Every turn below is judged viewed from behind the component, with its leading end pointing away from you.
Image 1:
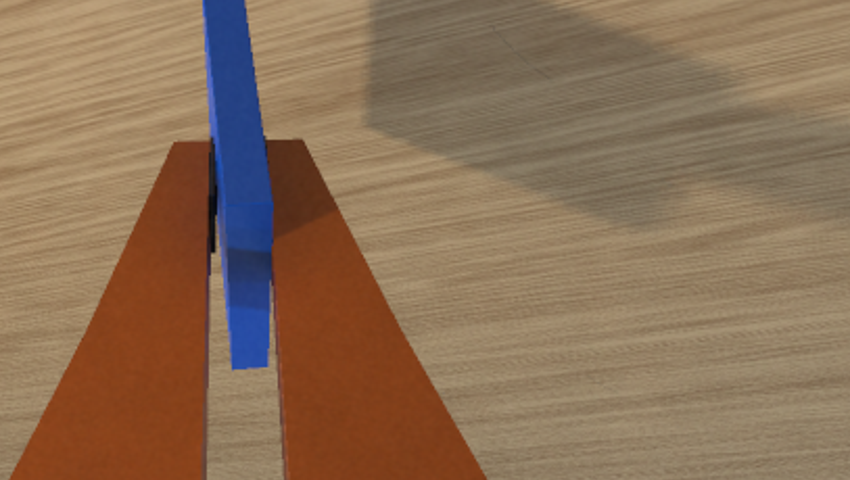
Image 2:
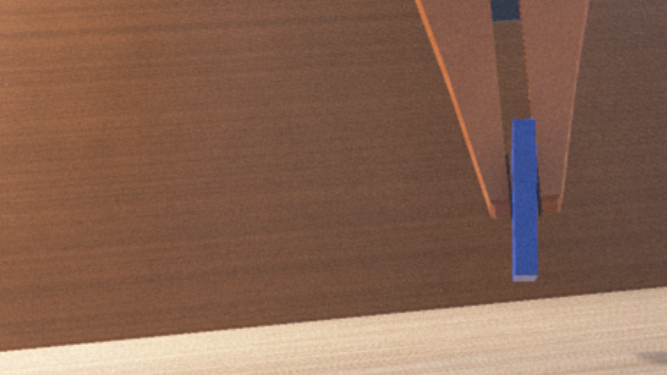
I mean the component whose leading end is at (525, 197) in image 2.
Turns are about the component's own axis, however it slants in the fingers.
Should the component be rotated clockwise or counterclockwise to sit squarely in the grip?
Clockwise
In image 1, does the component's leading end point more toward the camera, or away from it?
Away
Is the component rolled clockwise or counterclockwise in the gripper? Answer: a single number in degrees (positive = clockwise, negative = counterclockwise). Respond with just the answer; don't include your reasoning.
-5
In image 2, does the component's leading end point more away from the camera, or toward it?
Toward
